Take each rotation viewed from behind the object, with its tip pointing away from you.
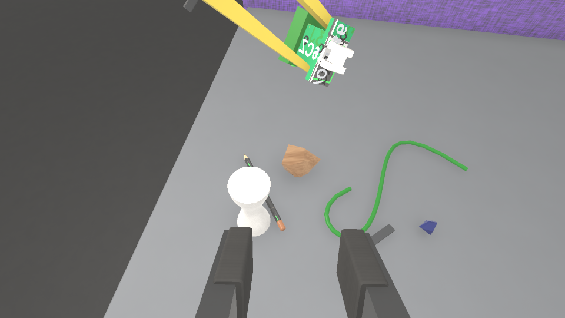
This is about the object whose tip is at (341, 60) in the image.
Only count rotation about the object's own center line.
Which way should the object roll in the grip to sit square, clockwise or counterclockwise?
Counterclockwise
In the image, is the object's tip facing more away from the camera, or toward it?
Toward
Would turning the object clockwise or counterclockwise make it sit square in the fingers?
Counterclockwise
